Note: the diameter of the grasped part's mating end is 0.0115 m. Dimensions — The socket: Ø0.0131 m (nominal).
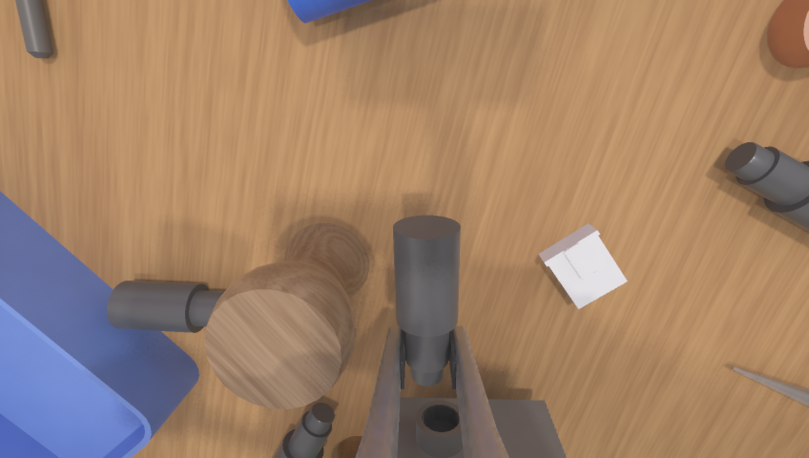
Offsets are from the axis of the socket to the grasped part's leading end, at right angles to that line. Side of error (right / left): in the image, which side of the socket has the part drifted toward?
Left
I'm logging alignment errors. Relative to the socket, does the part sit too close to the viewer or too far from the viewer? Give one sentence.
It sits too close to the viewer.
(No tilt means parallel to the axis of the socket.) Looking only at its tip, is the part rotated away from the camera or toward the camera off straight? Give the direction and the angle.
Away from the camera, 3°
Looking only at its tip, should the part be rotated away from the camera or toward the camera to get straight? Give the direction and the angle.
Toward the camera, 3°
